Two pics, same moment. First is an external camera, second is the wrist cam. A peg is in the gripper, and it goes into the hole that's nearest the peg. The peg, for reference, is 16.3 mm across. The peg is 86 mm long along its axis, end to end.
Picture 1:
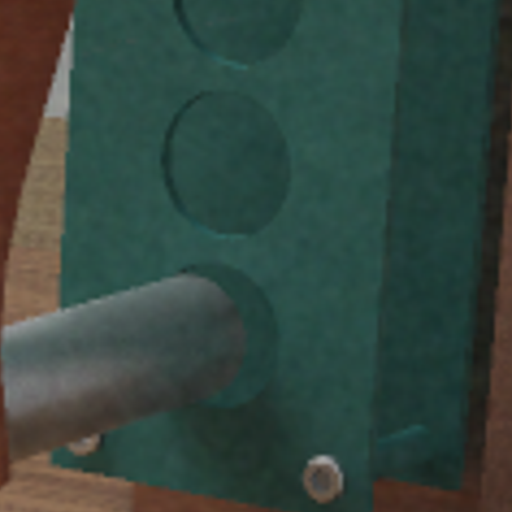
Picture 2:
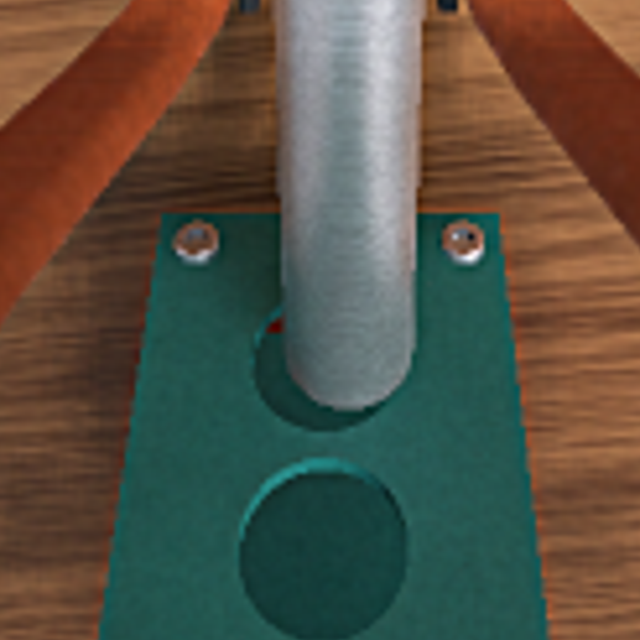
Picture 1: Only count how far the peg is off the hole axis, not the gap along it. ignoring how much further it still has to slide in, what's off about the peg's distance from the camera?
it's too far
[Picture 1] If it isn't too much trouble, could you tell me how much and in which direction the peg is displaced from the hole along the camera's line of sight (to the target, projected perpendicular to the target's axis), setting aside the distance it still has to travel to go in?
2.8 mm away from the camera
